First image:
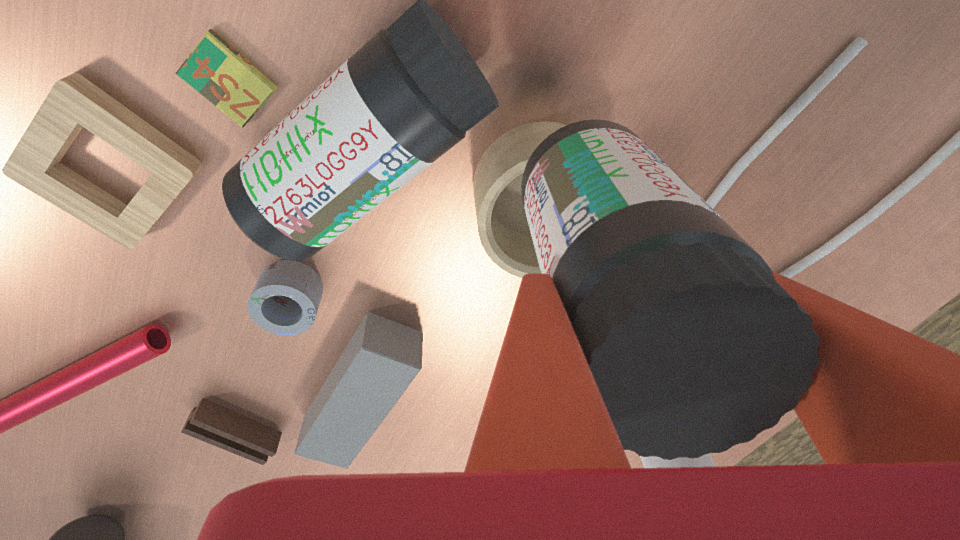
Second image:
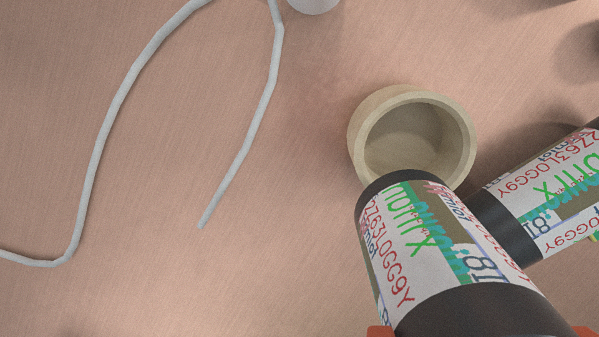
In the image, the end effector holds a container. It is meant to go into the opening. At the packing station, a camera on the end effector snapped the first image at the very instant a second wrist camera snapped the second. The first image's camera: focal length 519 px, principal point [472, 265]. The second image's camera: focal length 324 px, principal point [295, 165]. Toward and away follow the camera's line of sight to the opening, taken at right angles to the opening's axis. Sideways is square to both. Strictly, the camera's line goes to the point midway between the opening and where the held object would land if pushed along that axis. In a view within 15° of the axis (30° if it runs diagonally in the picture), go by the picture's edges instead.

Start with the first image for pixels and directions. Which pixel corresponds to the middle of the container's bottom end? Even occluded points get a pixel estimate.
[585, 183]

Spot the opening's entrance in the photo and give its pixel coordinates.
[551, 222]

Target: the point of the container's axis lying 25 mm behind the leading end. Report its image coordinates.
[605, 218]

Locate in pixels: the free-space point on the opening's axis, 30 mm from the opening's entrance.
[569, 274]

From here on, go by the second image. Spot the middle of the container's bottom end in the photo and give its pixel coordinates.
[401, 210]

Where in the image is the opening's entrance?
[414, 152]

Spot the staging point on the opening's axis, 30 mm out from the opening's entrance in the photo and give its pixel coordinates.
[441, 179]

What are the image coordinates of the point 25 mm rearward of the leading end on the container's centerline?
[423, 251]

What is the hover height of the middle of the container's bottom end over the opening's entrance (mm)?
12 mm

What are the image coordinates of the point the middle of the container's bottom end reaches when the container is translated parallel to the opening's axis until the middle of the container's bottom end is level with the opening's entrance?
[394, 197]

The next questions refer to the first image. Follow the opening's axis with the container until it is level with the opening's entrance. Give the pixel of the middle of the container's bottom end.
[576, 165]

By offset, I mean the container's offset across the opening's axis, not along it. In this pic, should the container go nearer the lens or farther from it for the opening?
Farther

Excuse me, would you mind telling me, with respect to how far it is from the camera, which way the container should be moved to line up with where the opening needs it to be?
Farther from the camera

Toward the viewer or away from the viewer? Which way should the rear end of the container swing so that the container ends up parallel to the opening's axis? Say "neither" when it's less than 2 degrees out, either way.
away

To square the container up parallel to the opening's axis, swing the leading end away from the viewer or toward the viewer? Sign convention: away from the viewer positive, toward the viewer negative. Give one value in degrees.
-5

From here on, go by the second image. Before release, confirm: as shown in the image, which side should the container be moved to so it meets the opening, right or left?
Right

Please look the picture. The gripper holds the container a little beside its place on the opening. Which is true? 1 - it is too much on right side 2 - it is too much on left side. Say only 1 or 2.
2
